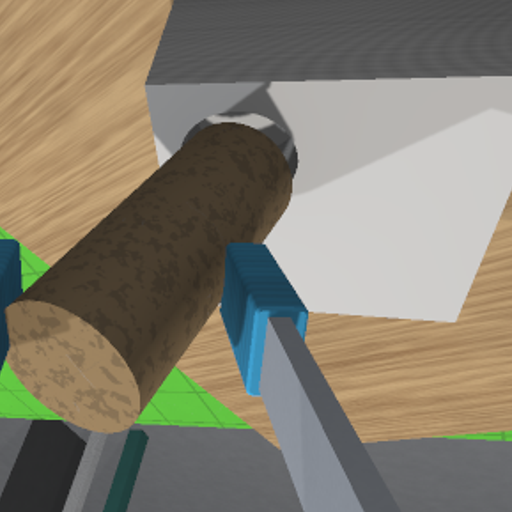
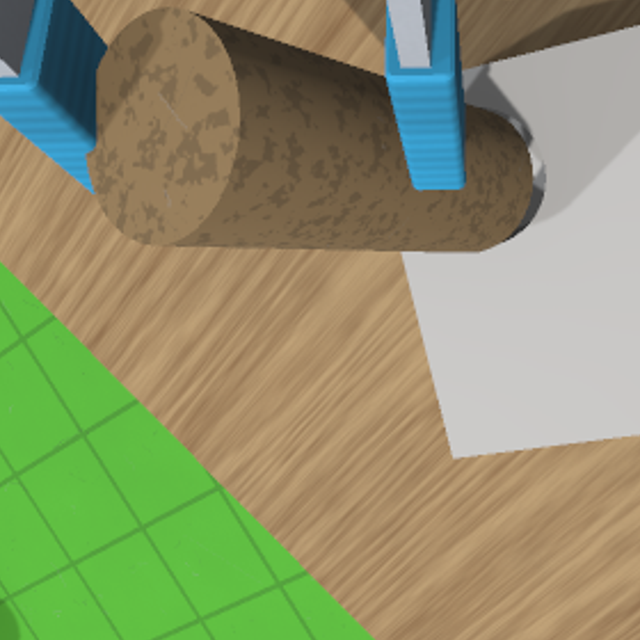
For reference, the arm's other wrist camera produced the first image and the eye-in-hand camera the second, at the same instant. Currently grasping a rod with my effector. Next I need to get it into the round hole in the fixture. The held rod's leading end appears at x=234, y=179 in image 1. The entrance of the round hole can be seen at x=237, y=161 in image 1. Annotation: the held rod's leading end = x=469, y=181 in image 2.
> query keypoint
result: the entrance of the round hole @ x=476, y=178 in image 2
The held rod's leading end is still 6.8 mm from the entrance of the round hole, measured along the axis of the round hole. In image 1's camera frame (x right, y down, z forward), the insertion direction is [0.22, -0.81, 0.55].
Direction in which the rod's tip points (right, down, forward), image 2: [0.50, 0.00, 0.87]
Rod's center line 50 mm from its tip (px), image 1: x=133, y=294
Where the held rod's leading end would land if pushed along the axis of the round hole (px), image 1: x=238, y=161
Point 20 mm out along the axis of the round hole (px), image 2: x=452, y=188
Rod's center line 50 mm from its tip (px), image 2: x=291, y=150
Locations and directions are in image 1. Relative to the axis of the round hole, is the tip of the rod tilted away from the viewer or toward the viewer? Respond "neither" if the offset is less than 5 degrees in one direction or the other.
Away
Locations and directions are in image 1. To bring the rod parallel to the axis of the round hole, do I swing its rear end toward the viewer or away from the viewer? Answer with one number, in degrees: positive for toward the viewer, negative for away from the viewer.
-12
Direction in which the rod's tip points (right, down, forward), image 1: [0.50, -0.59, 0.64]
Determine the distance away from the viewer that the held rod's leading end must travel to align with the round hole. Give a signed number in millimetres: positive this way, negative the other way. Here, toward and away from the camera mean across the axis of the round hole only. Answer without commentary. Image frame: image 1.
0
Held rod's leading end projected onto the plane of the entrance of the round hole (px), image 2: x=477, y=177
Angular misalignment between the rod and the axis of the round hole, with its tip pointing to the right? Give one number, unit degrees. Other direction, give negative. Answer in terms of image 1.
18
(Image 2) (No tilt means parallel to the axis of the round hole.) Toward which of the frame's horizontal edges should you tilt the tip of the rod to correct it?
Toward the top edge
